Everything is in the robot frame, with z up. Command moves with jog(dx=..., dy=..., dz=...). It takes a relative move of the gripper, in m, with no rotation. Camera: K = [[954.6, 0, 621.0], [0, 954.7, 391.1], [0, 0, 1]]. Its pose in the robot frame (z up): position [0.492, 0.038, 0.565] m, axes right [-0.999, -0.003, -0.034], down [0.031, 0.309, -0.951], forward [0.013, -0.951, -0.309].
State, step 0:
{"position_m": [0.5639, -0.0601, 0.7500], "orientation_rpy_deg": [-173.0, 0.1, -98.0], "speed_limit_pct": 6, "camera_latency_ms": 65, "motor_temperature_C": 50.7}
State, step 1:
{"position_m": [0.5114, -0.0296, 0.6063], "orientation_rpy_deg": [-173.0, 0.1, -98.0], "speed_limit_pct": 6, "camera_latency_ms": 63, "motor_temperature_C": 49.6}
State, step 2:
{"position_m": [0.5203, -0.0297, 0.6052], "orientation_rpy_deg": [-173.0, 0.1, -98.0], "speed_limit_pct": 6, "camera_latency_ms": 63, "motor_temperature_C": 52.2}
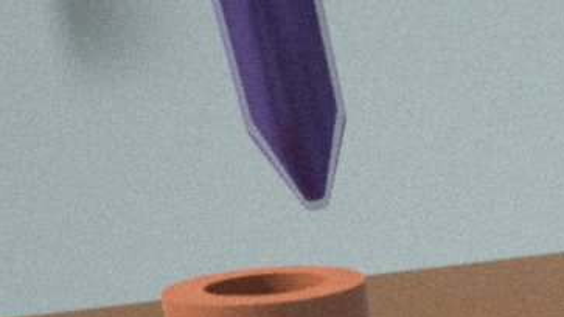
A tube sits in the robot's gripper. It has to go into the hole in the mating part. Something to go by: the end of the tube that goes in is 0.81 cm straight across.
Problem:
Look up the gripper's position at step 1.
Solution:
[0.5114, -0.0296, 0.6063]

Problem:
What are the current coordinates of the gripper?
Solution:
[0.5203, -0.0297, 0.6052]
